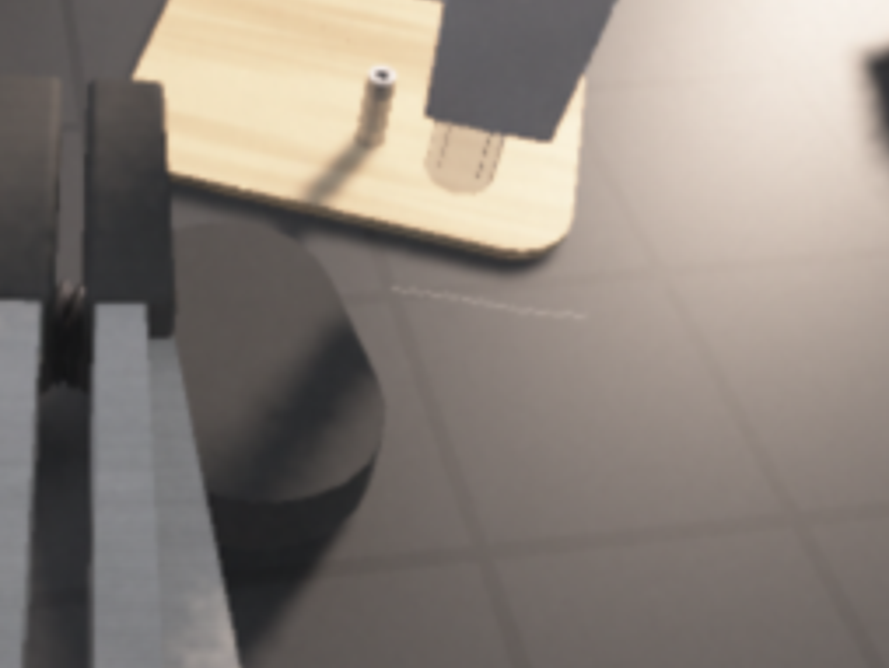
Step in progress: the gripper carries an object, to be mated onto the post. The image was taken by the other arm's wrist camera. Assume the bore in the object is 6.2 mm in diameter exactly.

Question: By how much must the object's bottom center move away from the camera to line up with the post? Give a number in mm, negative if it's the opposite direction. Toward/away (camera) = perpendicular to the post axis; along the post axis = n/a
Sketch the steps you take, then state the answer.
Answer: Bottom at (459, 169), post at (382, 74)
Gap along the axis ≈ 8.6 mm
Pushed straight on, it lands at (449, 207)
Its miss has a component of 115.7 px closer to the camera
Scale that way ≈ 4.01 px/mm
Offset = 115.7 / 4.01 = 28.9 mm
So: 28.9
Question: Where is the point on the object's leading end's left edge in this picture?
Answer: (424, 162)
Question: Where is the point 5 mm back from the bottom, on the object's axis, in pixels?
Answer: (465, 148)
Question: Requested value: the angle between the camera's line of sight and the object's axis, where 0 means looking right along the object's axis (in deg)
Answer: 43
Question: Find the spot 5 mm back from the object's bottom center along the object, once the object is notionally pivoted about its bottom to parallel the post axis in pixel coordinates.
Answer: (465, 146)
